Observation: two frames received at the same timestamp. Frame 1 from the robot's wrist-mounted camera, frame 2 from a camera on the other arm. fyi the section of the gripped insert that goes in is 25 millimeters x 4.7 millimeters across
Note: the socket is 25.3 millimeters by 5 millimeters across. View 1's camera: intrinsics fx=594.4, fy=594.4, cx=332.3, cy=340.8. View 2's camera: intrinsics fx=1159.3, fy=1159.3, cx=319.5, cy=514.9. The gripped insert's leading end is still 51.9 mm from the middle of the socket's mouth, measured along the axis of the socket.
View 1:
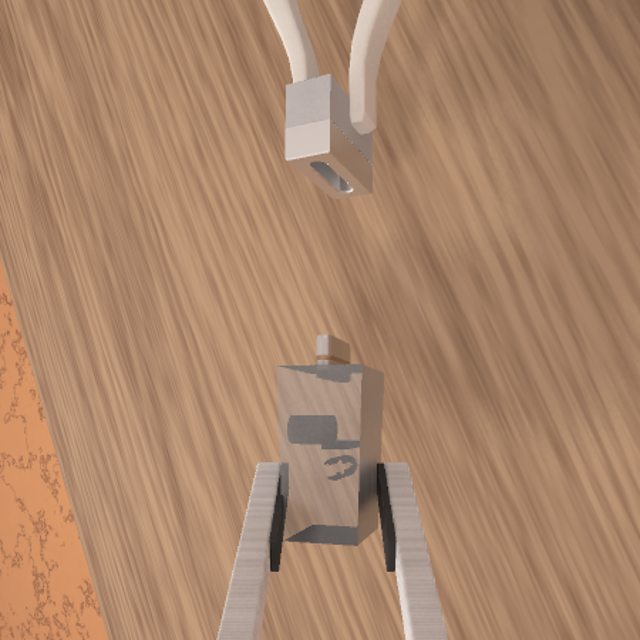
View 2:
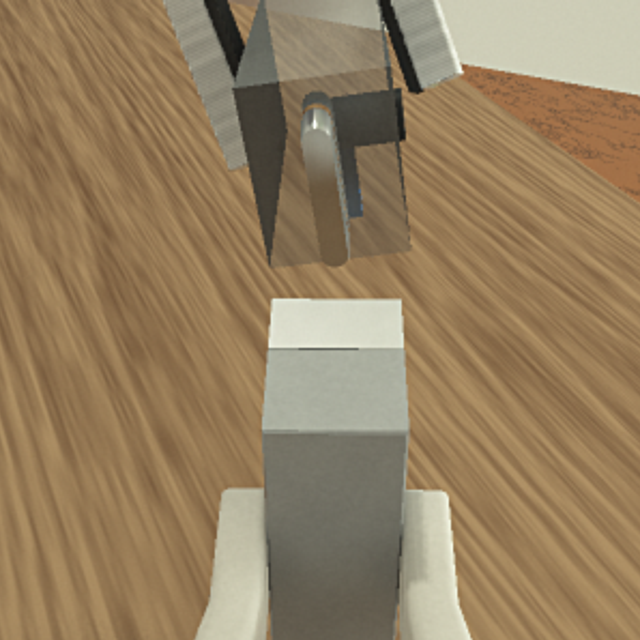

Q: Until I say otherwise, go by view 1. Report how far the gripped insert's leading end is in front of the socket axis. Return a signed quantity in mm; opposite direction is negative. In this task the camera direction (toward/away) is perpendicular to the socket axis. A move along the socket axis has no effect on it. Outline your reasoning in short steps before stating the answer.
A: View 1: tip at (334, 340), socket at (331, 178)
View 2: tip at (325, 201), socket at (335, 417)
Let g be the gap along the axis, d the offset away from view 1's camera, and s the offset to the right in view 1
s ≈ 1.1 mm
In view 1 it looks 47.0 mm out along the axis: 0.92 g + 0.39 d = 47.0
In view 2 it looks 33.5 mm out along the axis: 0.63 g - 0.71 d - 0.32 s = 33.5
Solving: g = 51.8 mm, d = -1.7 mm
Answer: 1.7
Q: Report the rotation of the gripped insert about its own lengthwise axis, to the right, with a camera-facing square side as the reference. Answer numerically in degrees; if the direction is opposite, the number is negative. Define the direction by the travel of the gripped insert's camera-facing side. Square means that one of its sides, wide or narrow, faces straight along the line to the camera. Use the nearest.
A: -16
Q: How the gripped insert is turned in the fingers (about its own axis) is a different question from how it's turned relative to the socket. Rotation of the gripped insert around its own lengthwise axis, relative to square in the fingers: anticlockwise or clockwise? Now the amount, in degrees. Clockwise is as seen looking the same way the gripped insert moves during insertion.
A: 16 deg anticlockwise
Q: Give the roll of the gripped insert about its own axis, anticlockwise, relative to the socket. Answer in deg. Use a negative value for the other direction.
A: -8
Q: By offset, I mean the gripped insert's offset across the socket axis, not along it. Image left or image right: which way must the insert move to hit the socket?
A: Image left
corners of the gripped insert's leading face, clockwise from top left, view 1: (315, 335), (330, 334), (351, 344), (337, 345)
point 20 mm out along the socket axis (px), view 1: (331, 239)
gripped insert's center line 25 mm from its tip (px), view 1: (333, 424)
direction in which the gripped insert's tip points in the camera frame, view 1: [0.01, -0.99, 0.13]
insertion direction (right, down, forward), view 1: [0.01, -0.99, 0.13]
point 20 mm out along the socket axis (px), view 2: (336, 325)
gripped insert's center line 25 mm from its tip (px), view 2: (327, 129)
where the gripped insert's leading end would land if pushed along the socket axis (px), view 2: (320, 409)
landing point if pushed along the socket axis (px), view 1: (335, 175)
